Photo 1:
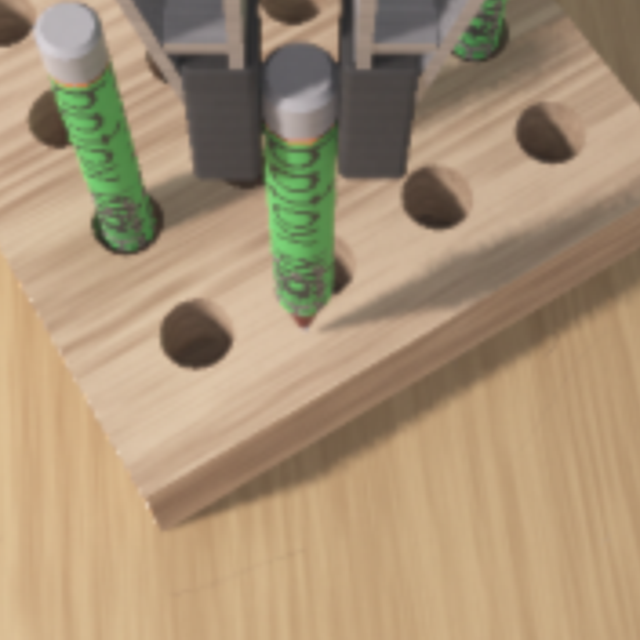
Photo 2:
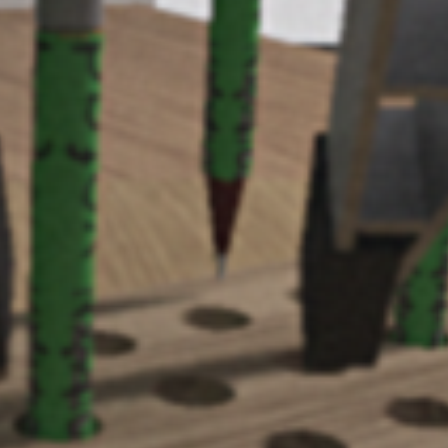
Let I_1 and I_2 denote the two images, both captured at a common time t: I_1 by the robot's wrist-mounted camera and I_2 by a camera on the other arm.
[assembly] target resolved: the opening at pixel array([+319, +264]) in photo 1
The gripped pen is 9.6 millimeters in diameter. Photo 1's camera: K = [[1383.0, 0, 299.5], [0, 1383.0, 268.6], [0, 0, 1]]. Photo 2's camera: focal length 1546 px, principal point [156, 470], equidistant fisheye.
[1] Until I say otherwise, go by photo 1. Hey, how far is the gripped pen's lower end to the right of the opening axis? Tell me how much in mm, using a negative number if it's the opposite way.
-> -2.7
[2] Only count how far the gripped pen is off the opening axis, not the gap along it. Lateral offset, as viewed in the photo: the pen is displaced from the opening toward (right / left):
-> Left
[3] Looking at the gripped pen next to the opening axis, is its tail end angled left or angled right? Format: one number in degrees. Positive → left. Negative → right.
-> 0
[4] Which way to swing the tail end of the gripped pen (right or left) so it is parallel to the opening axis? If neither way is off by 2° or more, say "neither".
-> neither
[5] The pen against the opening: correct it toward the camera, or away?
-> away
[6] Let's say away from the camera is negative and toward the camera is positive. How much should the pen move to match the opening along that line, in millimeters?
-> -14.0 mm
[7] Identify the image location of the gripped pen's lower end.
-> [304, 331]
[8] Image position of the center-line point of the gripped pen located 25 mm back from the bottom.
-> [303, 280]
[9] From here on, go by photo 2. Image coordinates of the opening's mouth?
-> [215, 318]
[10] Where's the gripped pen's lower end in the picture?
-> [219, 281]
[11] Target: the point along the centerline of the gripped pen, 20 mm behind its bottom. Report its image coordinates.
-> [225, 178]
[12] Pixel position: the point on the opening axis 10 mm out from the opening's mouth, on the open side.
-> [218, 265]
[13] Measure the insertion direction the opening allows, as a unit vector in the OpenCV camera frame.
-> [-0.04, 0.91, 0.41]
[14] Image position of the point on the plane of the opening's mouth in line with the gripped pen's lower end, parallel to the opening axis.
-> [218, 294]
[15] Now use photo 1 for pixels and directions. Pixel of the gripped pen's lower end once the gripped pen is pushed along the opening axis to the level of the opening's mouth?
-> [304, 336]
